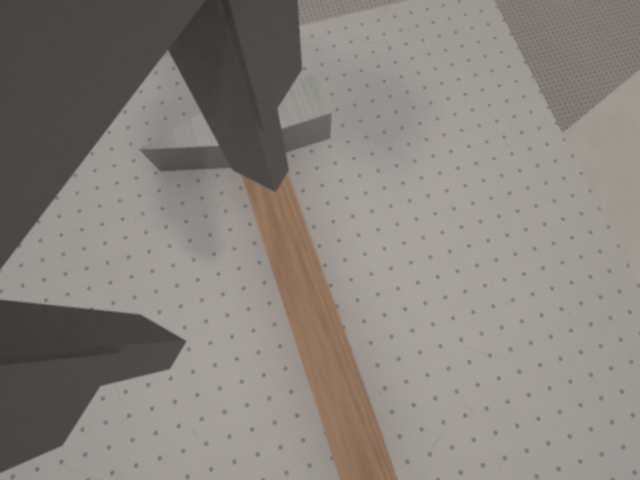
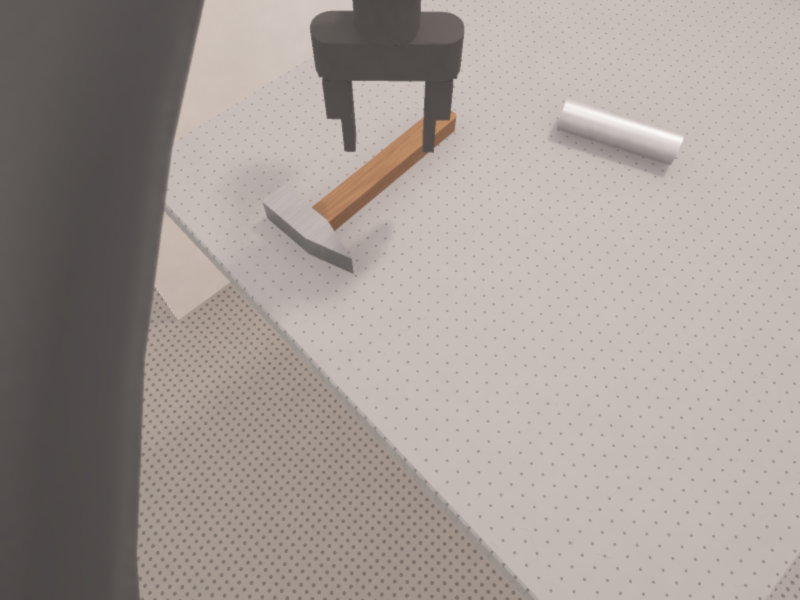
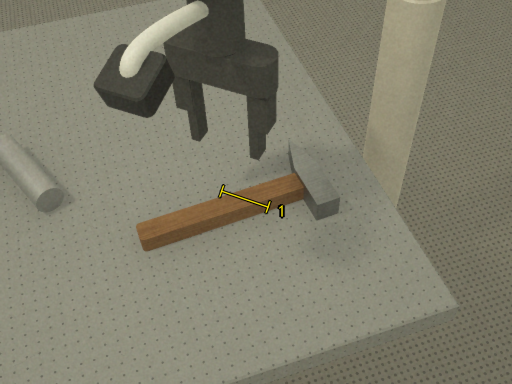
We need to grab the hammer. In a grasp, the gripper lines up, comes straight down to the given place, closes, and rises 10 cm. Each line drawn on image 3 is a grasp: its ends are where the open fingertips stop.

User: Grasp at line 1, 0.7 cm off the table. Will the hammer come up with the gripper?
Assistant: No.
